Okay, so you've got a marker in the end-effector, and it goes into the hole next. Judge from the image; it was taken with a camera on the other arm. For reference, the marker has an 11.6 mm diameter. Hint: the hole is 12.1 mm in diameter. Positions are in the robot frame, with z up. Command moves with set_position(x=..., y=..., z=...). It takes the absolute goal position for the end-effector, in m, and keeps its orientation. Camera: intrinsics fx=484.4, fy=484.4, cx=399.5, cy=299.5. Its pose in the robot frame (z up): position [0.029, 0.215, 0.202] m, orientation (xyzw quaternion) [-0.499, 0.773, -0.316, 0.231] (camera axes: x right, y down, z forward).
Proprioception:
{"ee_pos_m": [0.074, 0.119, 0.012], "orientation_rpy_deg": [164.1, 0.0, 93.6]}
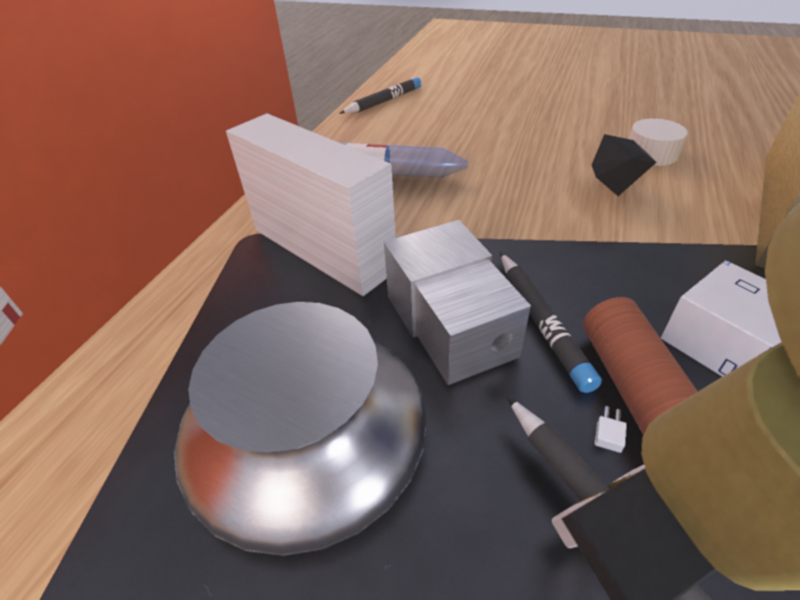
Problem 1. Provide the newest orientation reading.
[164.1, 0.0, 93.6]
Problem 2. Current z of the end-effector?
0.012 m
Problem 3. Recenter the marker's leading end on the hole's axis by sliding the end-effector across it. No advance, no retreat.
set_position(x=0.074, y=0.107, z=0.017)
